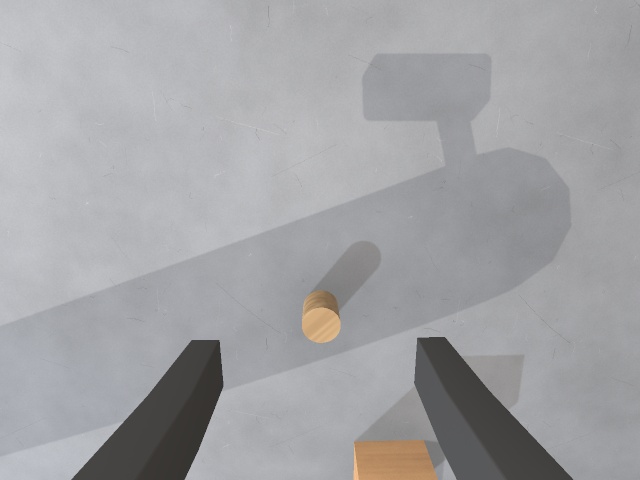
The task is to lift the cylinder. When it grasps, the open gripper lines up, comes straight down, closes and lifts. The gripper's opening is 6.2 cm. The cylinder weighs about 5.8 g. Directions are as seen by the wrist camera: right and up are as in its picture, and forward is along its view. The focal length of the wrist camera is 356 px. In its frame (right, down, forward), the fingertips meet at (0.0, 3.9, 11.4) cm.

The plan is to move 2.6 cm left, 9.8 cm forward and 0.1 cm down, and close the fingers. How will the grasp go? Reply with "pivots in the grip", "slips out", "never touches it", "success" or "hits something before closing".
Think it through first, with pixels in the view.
Open fingertips: (222, 307) and (327, 306)
Their height above the table: 1.4 cm
Way in: a finger hits the cylinder at (337, 315).
Answer: hits something before closing

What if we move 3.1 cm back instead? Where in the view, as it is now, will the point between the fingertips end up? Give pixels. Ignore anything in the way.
(318, 408)

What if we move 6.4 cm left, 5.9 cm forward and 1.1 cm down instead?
(188, 342)

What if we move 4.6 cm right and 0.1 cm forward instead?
(462, 361)

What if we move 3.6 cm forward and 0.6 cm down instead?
(319, 348)

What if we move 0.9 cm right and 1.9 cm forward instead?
(342, 345)

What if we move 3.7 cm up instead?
(318, 247)

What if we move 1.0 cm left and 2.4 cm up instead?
(288, 288)

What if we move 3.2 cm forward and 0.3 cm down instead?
(319, 341)
